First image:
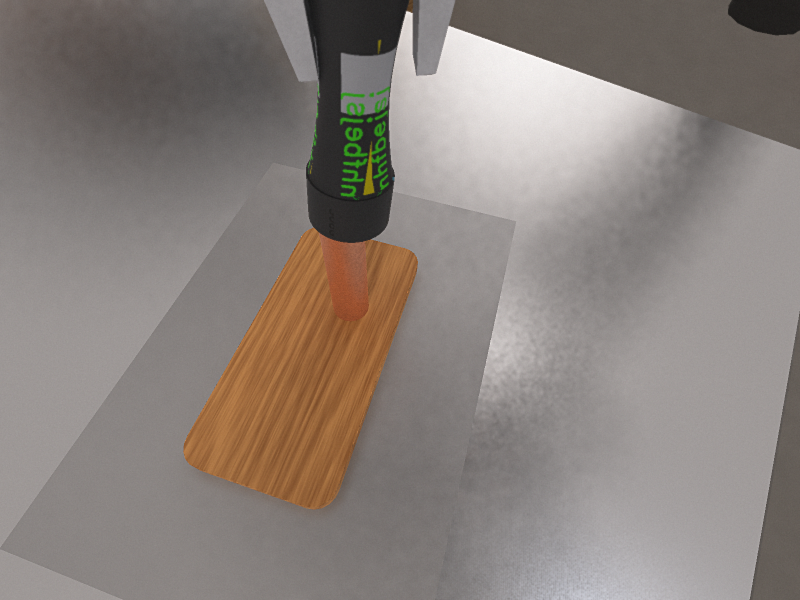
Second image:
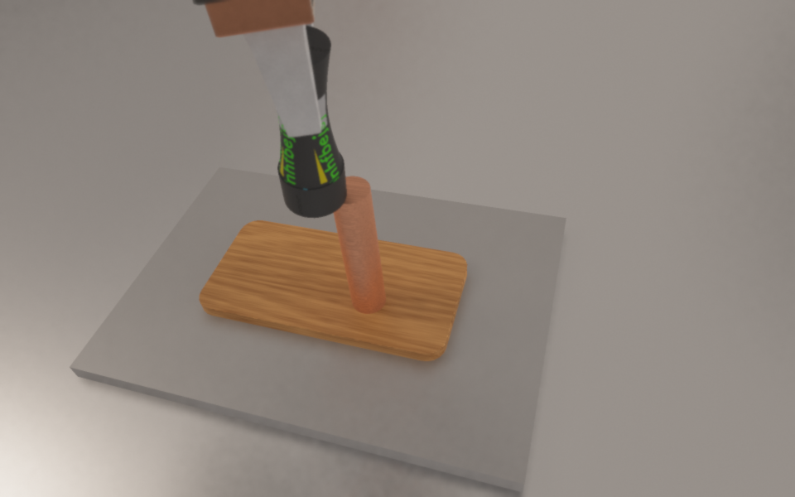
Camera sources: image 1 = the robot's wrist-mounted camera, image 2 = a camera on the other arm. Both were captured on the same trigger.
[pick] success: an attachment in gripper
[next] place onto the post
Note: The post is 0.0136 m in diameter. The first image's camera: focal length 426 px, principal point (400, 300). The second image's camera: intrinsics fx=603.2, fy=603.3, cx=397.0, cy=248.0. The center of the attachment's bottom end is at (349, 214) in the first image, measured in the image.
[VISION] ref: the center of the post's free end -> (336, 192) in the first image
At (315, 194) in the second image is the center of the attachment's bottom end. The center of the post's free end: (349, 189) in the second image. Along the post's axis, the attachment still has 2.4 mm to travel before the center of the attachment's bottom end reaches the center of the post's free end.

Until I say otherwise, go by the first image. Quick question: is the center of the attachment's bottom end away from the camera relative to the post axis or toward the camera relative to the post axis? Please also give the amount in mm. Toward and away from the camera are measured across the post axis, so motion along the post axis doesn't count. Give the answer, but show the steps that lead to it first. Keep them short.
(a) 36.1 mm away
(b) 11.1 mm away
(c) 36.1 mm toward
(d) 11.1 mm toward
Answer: The first image: bottom at (349, 214), post at (336, 192)
The second image: bottom at (315, 194), post at (349, 189)
Let g be the gap along the axis, d the offset away from the first image's camera, and s the offset to the right in the first image
s ≈ 2.5 mm
In the first image it looks -5.8 mm out along the axis: 0.73 g + 0.68 d - 0.01 s = -5.8
In the second image it looks -11.1 mm across the axis (right is positive): 1.0 d - 0.01 s = -11.1
Solving: g = 2.4 mm, d = -11.1 mm
Answer: d
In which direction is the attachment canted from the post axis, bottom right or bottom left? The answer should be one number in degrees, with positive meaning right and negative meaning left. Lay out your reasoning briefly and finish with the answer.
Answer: Bottom at (349, 214)
30 mm back along its center line: (353, 99)
If it were straight, that would be at (338, 105)
The difference has a component of 16.2 px right
At about 5.15 px/mm, that's 16.2 / 5.15 = 3.1 mm
Its rear end leans asin(3.1 / 30) = 6° that way, so its bottom points left
Answer: -6
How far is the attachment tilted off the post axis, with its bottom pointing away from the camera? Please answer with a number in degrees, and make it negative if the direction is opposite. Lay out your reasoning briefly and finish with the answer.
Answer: If it were straight, the attachment would be seen about 44° from end-on
It's seen about 48° from end-on
Its rear end leans 48 - 44 = 4° away from the camera, so its bottom points toward the camera
Answer: -4
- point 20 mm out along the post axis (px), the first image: (328, 127)
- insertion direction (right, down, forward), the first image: [-0.03, 0.54, 0.84]
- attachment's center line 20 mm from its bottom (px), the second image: (308, 148)
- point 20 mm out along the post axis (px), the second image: (341, 140)
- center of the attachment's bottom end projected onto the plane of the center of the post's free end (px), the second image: (316, 200)
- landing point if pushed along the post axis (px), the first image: (349, 221)
